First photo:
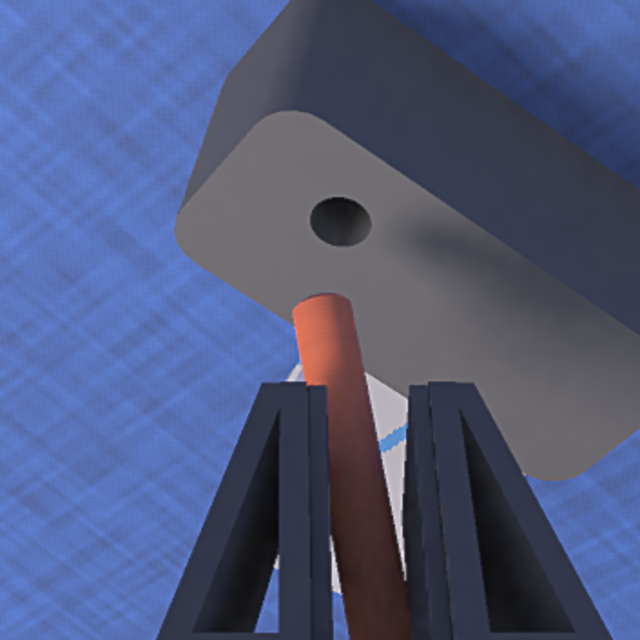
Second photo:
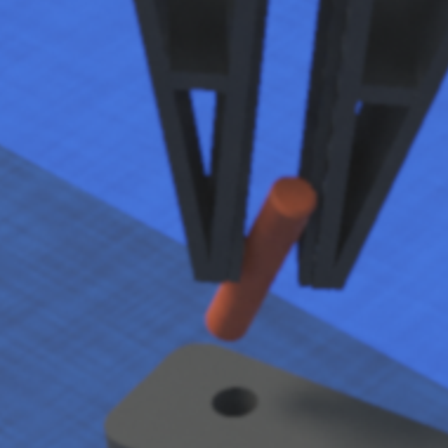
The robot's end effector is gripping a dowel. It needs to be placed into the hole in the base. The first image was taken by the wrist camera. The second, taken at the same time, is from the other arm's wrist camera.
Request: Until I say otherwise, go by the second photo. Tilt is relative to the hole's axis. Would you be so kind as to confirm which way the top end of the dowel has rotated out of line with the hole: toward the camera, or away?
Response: Toward

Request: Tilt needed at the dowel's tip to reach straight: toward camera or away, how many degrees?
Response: Toward, 25°
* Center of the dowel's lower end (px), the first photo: [321, 304]
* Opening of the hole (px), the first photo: [340, 222]
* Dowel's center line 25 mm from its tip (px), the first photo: [372, 579]
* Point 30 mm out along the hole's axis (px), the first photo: [293, 444]
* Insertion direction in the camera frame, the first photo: [0.15, -0.58, 0.80]
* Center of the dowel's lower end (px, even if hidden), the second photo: [226, 324]
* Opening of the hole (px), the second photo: [234, 402]
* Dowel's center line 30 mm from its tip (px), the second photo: [290, 201]
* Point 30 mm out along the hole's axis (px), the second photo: [217, 202]
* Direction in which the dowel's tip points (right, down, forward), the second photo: [-0.29, 0.36, 0.89]
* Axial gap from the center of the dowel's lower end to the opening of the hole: 12.2 mm
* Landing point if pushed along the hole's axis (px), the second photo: [233, 402]
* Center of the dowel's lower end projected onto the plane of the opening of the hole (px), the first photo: [338, 222]

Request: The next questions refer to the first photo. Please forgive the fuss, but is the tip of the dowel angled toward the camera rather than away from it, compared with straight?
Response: Yes
